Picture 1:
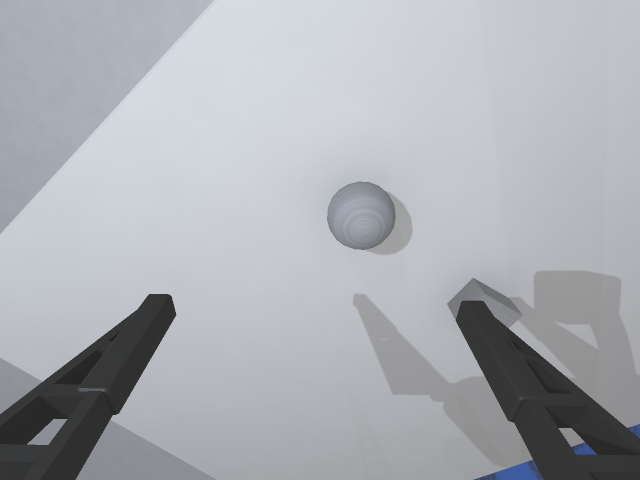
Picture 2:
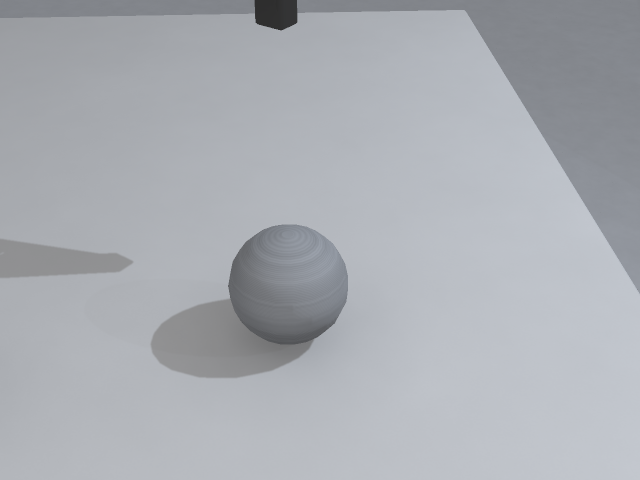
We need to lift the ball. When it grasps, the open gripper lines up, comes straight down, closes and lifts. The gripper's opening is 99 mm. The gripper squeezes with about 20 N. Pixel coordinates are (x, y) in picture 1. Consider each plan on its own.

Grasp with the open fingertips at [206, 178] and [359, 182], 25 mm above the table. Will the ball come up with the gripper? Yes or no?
No

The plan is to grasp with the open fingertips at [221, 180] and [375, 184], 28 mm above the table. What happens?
A finger hits the ball on the way in.

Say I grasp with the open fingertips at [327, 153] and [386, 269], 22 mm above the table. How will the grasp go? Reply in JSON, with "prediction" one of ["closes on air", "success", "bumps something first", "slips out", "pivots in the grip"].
{"prediction": "success"}

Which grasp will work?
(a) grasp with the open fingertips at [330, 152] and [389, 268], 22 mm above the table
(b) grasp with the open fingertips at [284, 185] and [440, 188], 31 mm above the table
(a)
